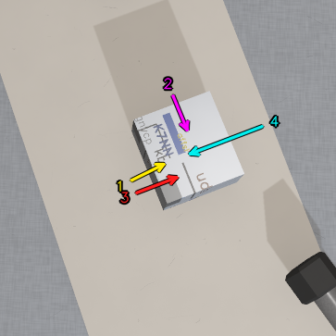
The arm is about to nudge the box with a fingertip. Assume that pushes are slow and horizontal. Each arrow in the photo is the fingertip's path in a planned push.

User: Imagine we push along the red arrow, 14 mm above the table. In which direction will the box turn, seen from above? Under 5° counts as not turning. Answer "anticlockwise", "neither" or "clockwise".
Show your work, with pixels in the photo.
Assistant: The push goes from (136, 192) to (176, 177).
In the photo, it goes mostly right.
The center of mass is at (186, 151).
The push's line passes below the center of mass.
Pushing right, below the center of mass, turns it counterclockwise.
Answer: anticlockwise
